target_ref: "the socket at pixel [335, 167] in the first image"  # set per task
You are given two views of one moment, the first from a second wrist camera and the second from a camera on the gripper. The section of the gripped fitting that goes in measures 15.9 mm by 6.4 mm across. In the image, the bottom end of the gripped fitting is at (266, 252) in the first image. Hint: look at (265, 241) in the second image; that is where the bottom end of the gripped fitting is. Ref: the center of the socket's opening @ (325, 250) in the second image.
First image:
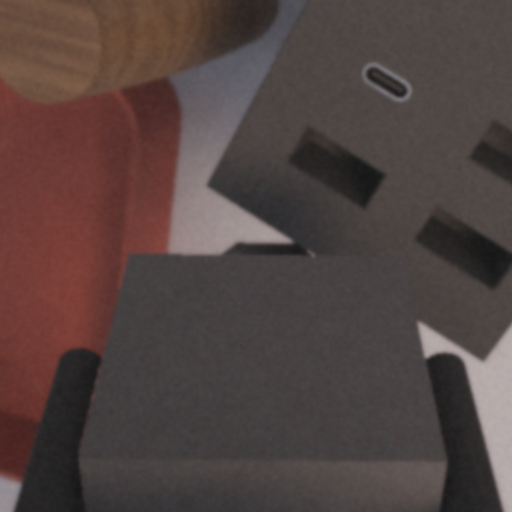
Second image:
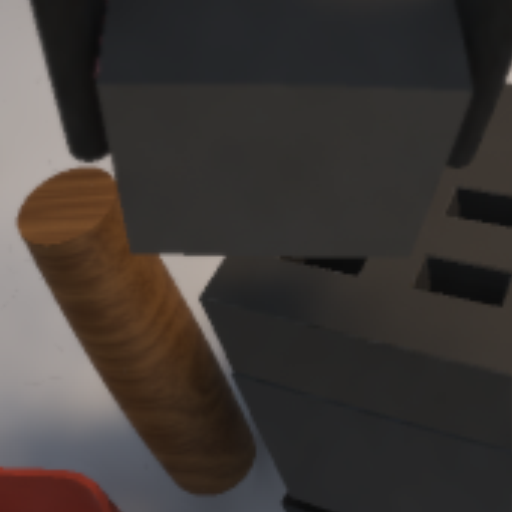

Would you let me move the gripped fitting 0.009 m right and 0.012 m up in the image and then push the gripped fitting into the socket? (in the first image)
Not yet. Swing the gripped fitting's rear end 15.1° left and 15.4° up in the image, pivoting on its tip. Turn it 25.8° clockwise, as seen from its rear end. Then make that move, and push it straight in.
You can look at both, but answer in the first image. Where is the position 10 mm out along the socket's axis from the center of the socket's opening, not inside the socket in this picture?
(323, 181)
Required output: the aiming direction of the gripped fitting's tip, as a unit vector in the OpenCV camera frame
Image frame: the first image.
[-0.02, -0.50, 0.87]
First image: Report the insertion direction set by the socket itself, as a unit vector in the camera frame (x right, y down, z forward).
[0.25, -0.24, 0.94]
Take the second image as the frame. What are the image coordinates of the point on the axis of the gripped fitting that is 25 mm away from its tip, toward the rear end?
(271, 162)
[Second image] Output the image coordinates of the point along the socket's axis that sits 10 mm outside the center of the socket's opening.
(315, 216)
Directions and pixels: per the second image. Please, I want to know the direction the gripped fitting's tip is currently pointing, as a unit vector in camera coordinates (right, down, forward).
[0.02, 0.48, 0.88]
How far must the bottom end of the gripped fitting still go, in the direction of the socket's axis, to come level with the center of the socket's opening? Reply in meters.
0.018 m
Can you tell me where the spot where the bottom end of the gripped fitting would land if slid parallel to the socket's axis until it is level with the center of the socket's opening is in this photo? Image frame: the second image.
(287, 303)
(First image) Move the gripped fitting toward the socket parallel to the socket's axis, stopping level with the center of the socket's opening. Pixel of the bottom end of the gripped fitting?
(291, 222)
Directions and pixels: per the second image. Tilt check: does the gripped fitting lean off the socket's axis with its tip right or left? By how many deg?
12.5° left
